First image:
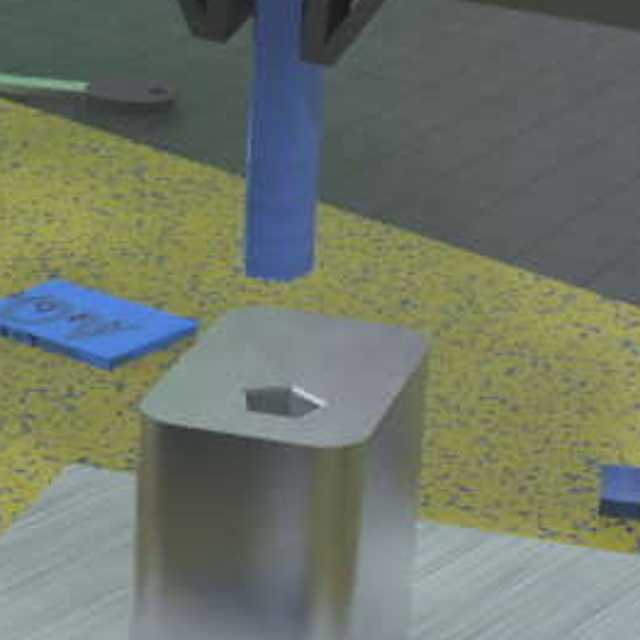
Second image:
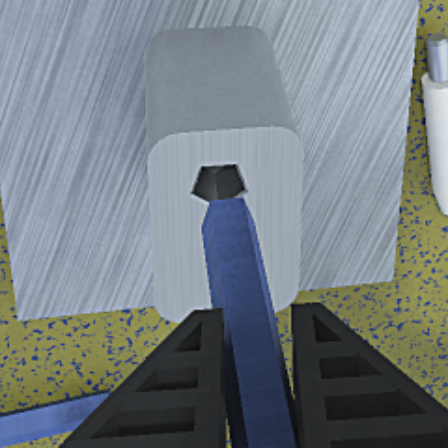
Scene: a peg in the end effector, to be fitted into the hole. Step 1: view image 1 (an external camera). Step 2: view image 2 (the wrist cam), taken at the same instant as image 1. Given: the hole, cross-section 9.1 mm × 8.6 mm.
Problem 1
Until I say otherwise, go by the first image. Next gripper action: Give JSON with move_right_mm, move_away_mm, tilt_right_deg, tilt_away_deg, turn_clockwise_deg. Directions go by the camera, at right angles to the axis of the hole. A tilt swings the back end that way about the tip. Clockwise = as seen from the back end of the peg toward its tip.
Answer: {"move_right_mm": 1.6, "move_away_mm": 7.1, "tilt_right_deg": 1, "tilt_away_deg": 0, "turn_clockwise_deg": 2}

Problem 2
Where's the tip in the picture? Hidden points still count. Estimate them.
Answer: [274, 270]

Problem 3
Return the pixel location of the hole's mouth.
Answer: [280, 401]

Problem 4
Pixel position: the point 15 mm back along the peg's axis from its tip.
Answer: [280, 137]

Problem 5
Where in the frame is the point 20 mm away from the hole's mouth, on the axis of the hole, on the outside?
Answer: [291, 231]

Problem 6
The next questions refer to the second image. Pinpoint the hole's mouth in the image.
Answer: [219, 186]

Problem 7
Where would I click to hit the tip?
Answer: [227, 217]

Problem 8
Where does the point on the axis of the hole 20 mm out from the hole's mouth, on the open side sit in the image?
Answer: [230, 265]

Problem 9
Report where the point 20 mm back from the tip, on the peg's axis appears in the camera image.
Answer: [244, 313]

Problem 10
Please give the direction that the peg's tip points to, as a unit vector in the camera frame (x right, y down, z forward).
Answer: [-0.21, -0.41, 0.89]

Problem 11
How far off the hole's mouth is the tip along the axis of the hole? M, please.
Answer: 0.018 m

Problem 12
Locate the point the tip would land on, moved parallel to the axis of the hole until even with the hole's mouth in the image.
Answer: [217, 150]

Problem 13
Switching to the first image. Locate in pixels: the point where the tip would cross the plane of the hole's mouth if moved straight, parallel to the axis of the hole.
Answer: [265, 424]

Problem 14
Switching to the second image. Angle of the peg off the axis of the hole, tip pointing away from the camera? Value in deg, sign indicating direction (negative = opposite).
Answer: 0
